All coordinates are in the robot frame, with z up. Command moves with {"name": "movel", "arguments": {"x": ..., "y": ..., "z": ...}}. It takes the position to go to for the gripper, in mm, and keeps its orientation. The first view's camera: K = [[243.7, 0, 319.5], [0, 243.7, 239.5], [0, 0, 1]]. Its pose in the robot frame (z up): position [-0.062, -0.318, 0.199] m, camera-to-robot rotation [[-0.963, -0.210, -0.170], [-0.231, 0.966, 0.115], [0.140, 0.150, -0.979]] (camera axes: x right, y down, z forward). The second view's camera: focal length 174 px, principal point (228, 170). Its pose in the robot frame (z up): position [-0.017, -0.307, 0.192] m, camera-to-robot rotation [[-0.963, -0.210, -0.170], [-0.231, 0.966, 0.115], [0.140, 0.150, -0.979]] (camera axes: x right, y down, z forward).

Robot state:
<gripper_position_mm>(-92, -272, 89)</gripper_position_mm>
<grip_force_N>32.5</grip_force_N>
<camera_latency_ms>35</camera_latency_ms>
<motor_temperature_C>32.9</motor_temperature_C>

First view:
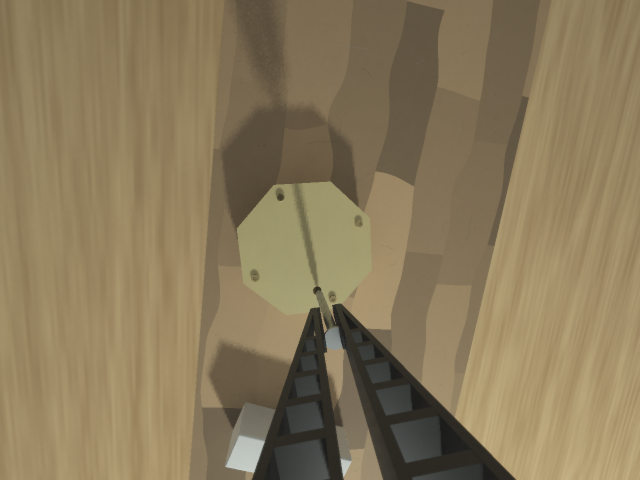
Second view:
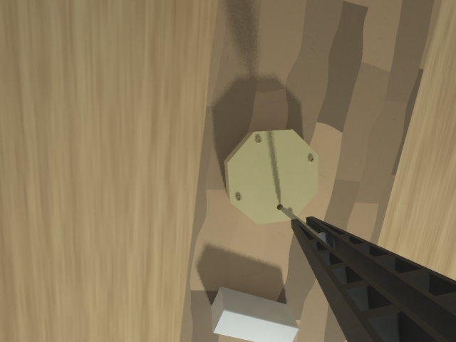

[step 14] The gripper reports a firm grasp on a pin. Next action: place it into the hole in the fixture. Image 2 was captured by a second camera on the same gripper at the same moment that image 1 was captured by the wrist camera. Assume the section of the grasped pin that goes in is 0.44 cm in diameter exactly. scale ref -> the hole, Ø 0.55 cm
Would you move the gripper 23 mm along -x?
{"name": "movel", "arguments": {"x": -115, "y": -272, "z": 89}}
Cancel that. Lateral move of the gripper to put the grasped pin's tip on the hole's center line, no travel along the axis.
{"name": "movel", "arguments": {"x": -92, "y": -272, "z": 89}}
